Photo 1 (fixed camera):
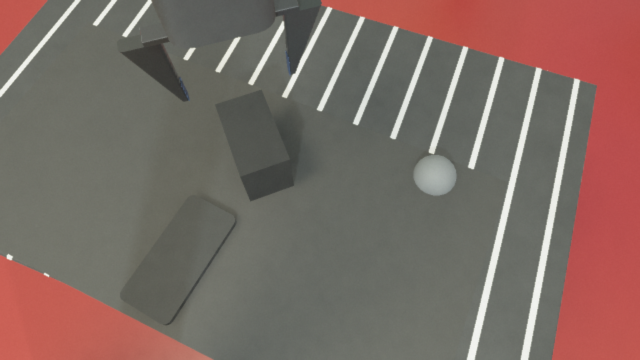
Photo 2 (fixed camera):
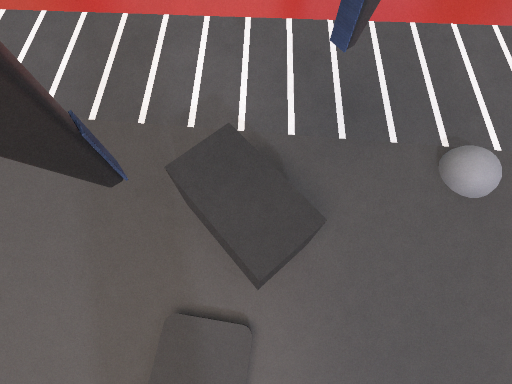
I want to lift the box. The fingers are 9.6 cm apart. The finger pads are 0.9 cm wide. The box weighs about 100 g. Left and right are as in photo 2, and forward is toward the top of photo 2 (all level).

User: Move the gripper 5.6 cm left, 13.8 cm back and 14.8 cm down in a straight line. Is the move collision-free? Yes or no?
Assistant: No
